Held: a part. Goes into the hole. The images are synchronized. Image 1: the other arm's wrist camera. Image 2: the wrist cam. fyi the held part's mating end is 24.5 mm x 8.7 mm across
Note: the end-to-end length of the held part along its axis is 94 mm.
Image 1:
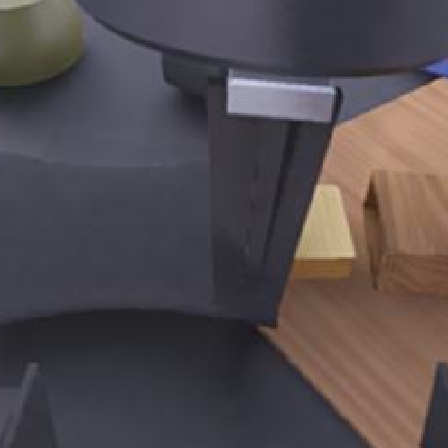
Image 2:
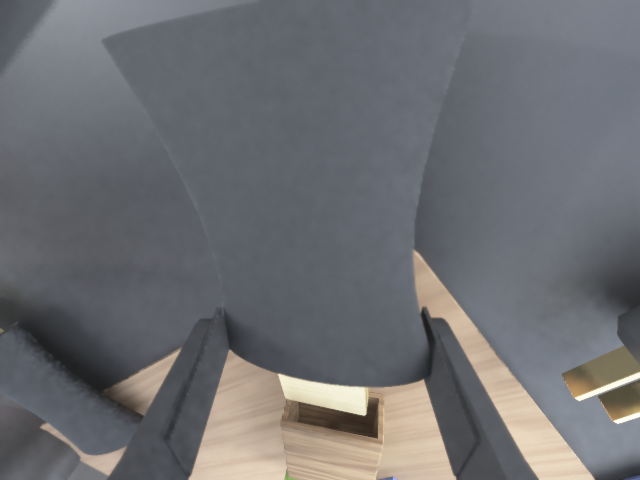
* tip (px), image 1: (343, 230)
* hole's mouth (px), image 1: (373, 227)
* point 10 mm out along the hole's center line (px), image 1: (336, 224)
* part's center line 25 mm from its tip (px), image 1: (249, 231)
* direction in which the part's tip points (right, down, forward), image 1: [0.99, 0.00, 0.12]
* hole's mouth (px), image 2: (334, 408)
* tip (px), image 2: (328, 393)
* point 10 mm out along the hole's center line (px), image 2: (334, 391)
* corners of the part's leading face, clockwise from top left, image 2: (296, 374), (368, 388), (364, 415), (287, 399)
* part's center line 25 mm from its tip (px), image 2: (318, 338)
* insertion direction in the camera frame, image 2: [0.00, 0.85, 0.53]
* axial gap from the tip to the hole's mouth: 0.0082 m
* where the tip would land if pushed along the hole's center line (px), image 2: (327, 408)
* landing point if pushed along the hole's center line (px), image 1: (374, 232)

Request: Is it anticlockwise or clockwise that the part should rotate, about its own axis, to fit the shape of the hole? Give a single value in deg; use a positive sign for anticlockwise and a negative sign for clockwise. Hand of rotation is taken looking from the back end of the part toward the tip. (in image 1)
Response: 4

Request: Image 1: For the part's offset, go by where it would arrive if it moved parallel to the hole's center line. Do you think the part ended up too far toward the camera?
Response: Yes

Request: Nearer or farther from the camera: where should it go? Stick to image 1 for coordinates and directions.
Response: farther

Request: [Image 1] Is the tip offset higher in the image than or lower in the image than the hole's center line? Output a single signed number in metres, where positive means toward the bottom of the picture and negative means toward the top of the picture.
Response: 0.0013

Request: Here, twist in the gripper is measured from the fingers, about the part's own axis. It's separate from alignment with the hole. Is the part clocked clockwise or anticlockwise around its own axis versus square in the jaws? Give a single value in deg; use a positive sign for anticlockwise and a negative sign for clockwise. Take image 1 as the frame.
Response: -15

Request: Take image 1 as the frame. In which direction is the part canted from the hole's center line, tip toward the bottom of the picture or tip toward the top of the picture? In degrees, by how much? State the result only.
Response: up, 5°

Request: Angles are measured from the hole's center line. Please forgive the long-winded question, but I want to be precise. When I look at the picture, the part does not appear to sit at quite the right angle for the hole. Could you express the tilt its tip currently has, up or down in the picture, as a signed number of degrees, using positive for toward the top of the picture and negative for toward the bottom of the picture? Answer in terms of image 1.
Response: +5°

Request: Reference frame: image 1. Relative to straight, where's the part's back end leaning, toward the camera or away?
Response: It's leaning toward the camera.

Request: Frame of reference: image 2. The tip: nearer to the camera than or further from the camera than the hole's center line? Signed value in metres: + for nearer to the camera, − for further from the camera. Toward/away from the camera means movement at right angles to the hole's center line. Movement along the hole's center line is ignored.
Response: -0.0001
